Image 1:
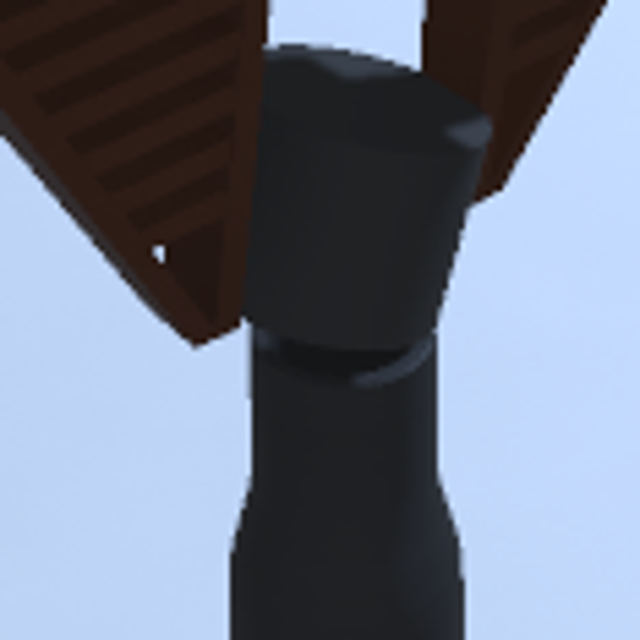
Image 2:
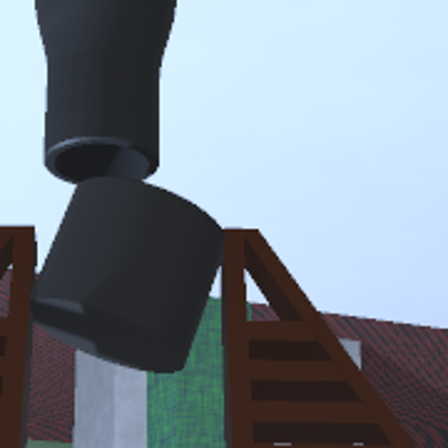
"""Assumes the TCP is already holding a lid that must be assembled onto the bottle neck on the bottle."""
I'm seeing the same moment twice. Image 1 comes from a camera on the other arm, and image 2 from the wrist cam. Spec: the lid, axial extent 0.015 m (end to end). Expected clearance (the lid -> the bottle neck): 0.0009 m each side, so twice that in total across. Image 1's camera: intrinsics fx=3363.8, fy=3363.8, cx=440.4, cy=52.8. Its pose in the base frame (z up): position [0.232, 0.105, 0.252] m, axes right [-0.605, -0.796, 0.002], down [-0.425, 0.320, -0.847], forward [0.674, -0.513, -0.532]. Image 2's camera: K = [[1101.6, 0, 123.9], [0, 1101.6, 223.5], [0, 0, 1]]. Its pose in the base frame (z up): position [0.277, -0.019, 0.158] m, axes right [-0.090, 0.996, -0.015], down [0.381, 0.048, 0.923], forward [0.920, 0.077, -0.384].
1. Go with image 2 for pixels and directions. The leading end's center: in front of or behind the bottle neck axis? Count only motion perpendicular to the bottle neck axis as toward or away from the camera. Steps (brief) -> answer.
Image 2: leading end at (150, 217), bottle neck at (101, 165)
Image 1: leading end at (312, 291), bottle neck at (342, 329)
Let g be the gap along the axis, d the offset away from image 2's camera, and s the offset to the right in image 2
s ≈ 5.9 mm
In image 2 it looks 5.9 mm out along the axis: 0.9 g + 0.43 d - 0.01 s = 5.9
In image 1 it looks -2.1 mm across the axis (right is positive): -0.64 d - 0.77 s = -2.1
Solving: g = 8.4 mm, d = -3.8 mm
Answer: In front
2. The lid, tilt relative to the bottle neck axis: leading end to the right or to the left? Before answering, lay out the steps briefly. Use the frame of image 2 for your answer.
Leading end at (150, 217)
10 mm back along its center line: (121, 294)
If it were straight, that would be at (150, 299)
The difference has a component of 29.0 px to the left
At about 8.92 px/mm, that's 29.0 / 8.92 = 3.3 mm
Its rear end leans asin(3.3 / 10) = 19° that way, so its leading end points to the right
Answer: Right
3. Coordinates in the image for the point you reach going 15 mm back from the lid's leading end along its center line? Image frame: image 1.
(362, 102)
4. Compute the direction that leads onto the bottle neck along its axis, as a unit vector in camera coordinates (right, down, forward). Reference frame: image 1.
[0.00, 0.85, 0.53]
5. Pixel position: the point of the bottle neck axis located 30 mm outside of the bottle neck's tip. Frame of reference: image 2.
(95, 408)
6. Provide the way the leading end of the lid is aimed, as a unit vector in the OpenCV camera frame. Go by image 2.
[0.34, -0.86, 0.37]
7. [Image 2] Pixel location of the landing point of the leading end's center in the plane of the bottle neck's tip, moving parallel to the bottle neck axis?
(150, 151)
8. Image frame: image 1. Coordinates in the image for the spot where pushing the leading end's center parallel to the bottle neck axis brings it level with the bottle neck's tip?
(314, 384)
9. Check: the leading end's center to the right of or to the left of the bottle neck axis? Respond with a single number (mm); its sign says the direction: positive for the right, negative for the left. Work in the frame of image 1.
-2.1
